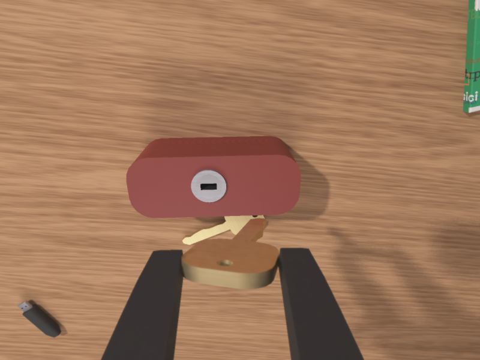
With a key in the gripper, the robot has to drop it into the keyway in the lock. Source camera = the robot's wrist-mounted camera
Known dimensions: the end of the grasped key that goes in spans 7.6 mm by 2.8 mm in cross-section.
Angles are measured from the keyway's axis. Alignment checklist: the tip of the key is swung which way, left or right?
right

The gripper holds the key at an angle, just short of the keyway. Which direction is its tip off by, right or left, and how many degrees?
Right, 15 degrees

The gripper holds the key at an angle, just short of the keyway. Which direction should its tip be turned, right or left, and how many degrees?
Left, 15 degrees

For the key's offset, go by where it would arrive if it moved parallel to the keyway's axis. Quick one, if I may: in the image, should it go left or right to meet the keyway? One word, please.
left

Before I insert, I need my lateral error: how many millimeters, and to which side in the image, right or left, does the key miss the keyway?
23.6 mm, right

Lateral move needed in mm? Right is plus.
-23.6 mm

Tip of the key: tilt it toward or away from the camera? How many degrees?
Toward, 18°
